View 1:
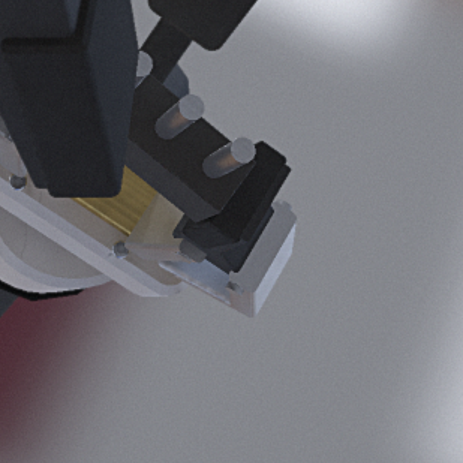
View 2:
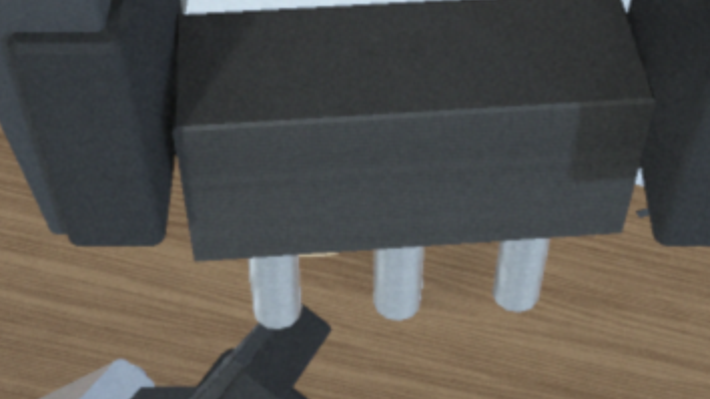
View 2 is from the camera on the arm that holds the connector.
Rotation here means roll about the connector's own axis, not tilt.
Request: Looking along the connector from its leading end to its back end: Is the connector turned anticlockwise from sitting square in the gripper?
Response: no
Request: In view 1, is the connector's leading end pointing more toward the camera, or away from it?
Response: toward
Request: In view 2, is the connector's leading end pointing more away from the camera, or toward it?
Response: away
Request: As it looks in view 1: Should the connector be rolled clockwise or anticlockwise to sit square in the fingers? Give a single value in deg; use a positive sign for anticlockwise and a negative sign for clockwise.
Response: 5
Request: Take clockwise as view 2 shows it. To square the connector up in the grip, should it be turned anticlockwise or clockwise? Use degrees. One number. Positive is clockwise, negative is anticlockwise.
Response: 5
